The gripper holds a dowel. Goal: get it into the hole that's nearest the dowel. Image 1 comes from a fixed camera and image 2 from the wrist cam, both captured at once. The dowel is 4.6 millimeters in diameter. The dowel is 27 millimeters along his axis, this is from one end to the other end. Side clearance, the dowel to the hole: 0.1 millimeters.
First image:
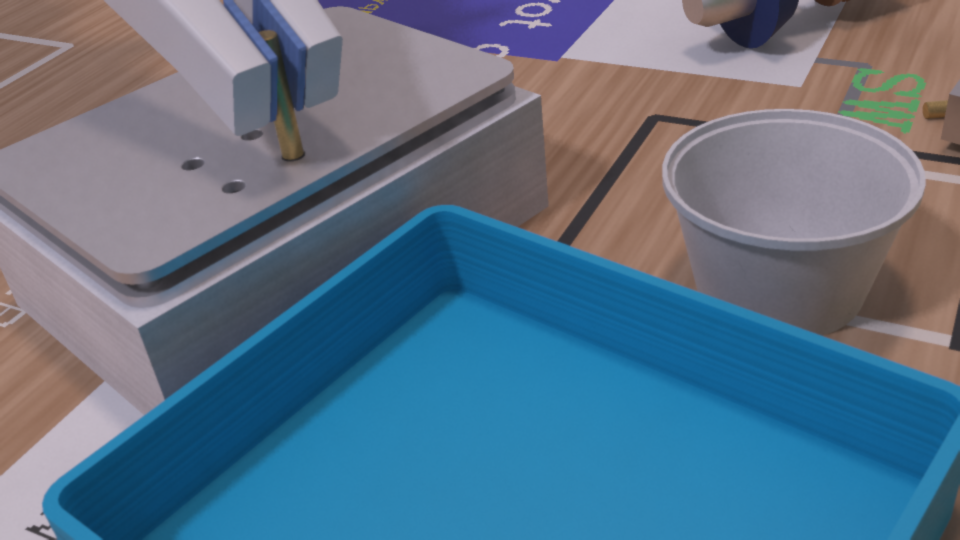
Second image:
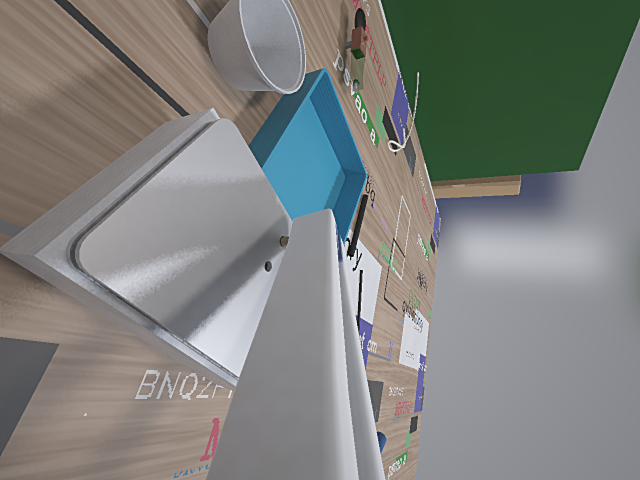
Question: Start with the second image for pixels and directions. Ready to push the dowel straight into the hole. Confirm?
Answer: Yes. It's lined up and straight, so slide it straight in.
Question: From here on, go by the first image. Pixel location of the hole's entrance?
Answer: x=293, y=155
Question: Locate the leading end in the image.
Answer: x=293, y=154
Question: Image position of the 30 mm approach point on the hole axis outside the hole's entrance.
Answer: x=262, y=20
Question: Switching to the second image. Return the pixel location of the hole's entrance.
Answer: x=283, y=241
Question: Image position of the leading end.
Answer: x=283, y=241
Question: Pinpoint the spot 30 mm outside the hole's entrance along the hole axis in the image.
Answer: x=338, y=243
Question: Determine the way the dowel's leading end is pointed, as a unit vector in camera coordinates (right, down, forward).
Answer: [-0.86, -0.02, 0.51]
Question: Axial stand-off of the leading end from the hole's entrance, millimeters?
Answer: 0.2 mm
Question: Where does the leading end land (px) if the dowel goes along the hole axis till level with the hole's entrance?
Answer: x=283, y=241
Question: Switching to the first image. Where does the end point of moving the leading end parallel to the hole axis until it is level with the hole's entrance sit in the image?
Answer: x=293, y=155
